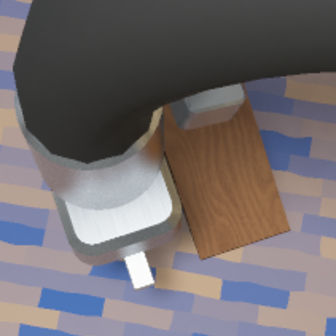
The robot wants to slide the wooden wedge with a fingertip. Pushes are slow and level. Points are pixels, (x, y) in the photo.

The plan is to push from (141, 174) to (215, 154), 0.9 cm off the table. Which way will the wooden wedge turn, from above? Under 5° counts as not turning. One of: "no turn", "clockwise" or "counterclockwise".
no turn

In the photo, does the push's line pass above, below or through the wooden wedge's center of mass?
Through it

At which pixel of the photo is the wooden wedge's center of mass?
(214, 153)
